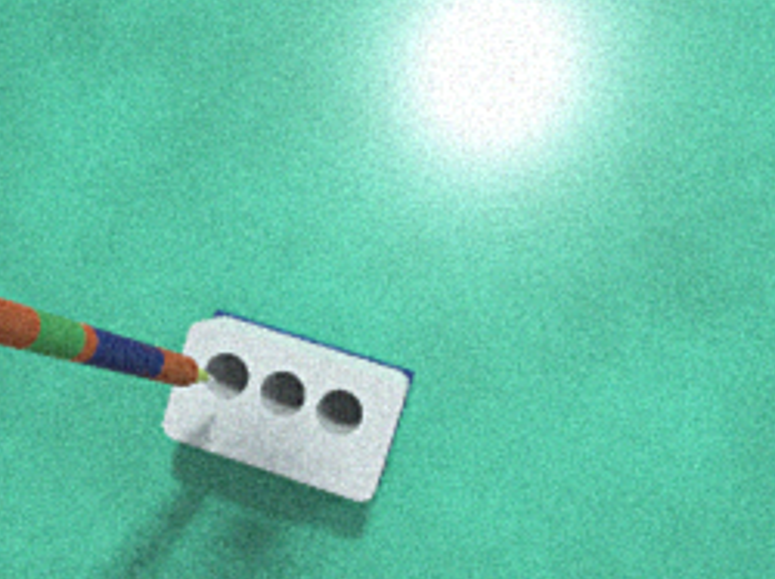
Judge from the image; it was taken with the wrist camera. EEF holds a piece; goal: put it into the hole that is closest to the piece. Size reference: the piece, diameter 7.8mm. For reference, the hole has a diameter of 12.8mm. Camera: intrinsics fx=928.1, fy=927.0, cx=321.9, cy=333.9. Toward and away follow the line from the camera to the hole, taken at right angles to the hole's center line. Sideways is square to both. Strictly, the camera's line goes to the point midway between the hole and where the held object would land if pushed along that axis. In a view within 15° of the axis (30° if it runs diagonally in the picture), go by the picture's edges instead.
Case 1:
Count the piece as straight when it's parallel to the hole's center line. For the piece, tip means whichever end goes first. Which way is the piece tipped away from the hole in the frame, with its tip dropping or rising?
dropping
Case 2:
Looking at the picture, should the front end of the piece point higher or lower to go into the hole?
higher
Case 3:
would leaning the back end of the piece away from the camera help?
no
